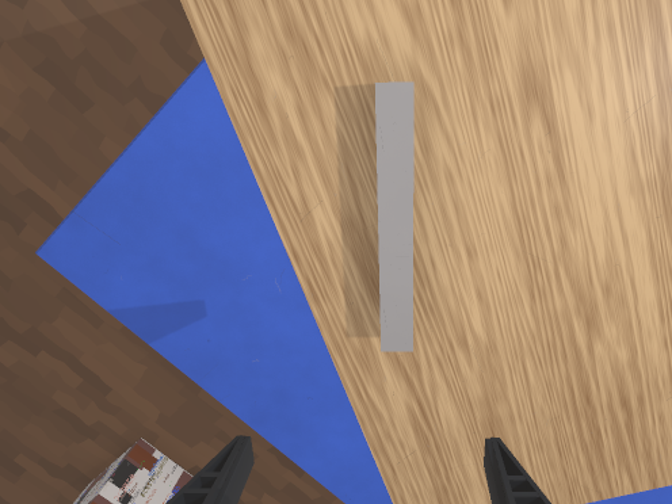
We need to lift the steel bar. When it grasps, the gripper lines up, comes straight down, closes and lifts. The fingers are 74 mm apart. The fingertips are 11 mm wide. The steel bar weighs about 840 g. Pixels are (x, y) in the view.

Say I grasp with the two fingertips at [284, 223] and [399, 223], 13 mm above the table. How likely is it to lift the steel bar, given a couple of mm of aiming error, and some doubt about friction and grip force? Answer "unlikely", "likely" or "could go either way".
unlikely
